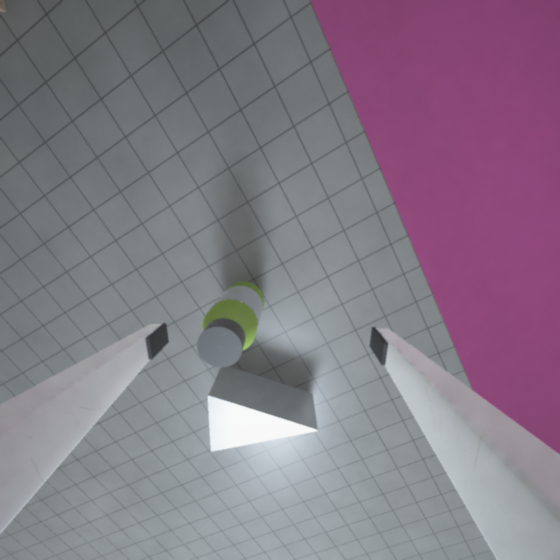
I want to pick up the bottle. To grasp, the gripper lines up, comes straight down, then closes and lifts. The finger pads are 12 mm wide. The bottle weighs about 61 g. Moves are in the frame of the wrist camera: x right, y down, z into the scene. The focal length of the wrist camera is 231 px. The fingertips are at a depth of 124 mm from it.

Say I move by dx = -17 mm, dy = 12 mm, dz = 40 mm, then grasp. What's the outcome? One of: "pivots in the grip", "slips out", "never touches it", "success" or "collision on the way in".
success

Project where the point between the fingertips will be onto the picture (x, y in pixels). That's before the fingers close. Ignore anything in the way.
(247, 337)
